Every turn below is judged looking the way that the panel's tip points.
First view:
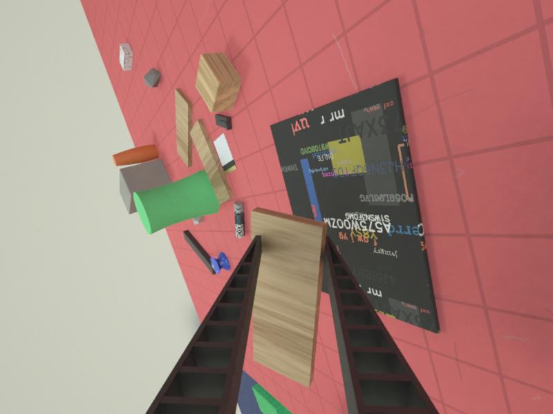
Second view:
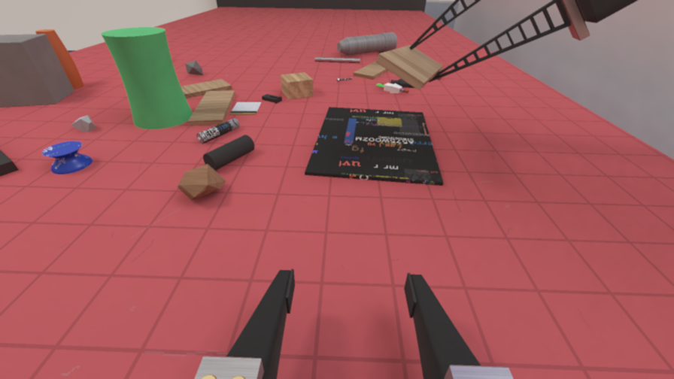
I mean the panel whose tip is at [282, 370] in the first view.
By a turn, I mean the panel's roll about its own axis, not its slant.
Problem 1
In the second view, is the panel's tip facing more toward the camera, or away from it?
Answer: Toward
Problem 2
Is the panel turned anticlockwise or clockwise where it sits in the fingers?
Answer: Clockwise
